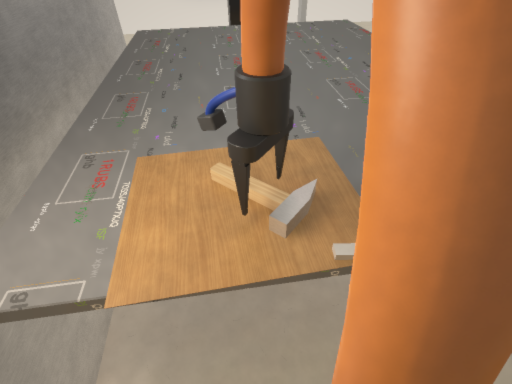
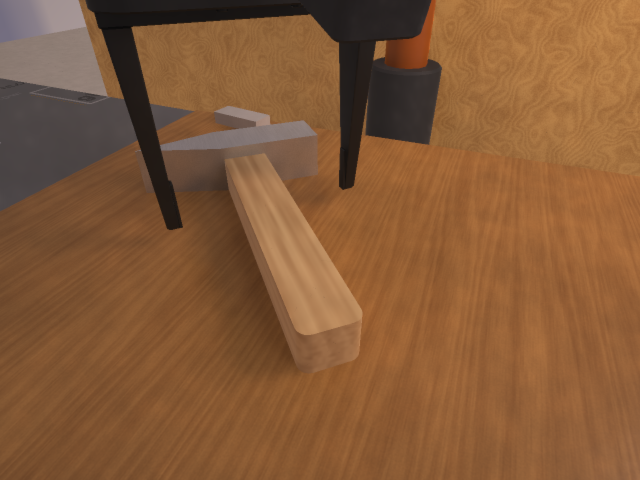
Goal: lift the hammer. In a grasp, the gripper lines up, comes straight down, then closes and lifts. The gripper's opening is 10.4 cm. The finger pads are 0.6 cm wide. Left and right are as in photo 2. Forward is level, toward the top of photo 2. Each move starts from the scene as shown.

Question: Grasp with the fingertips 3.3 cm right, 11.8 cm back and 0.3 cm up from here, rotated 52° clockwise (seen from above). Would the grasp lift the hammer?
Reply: No

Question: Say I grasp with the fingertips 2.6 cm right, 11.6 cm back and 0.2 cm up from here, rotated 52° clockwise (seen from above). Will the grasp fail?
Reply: Yes.

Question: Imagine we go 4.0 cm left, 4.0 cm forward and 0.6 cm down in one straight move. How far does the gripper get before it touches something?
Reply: About 4.4 cm

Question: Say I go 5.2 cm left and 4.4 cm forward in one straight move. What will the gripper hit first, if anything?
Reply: The hammer
